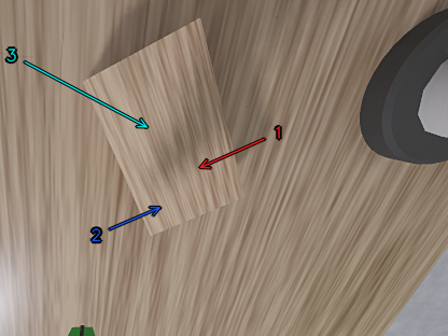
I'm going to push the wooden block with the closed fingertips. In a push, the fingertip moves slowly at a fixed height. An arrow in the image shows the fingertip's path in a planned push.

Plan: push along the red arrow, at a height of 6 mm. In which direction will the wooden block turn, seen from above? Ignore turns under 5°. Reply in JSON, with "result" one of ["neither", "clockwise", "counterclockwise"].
{"result": "clockwise"}

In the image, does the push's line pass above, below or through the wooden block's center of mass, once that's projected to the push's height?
Below it

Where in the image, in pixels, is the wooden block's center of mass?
(164, 140)

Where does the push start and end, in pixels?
From (264, 139) to (200, 167)
